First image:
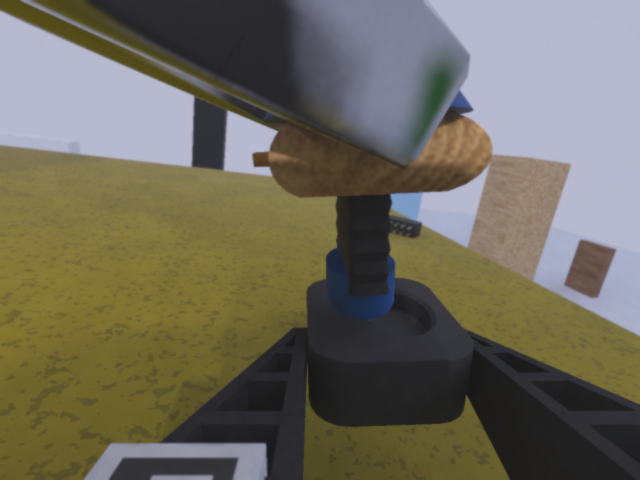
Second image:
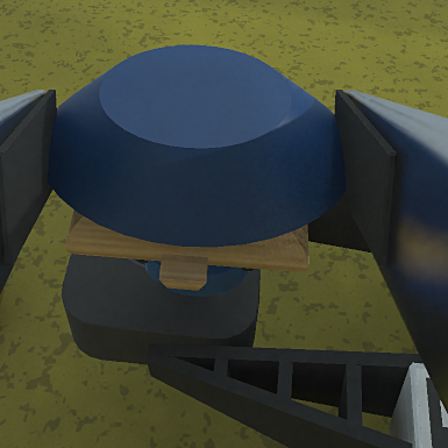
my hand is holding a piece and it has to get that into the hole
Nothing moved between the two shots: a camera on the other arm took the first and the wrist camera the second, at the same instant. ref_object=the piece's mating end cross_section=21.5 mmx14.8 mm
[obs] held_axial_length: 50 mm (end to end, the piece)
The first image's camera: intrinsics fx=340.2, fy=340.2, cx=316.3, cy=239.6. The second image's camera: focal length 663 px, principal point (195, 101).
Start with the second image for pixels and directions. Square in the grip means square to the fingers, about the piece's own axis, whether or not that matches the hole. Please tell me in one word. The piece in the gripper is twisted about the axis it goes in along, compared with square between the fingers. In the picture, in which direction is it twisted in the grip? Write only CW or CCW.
CW

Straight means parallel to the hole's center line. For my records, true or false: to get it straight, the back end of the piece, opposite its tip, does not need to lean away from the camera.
False

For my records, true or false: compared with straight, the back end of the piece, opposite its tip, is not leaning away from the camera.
True

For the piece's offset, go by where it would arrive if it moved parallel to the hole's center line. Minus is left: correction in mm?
-6 mm

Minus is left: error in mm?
6 mm

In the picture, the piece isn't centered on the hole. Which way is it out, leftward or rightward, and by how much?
Rightward, 6 mm

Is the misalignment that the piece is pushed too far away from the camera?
No

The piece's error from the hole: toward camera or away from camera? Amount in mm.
Toward camera, 12 mm.

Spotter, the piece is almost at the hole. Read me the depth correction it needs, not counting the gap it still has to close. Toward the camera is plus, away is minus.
-12 mm
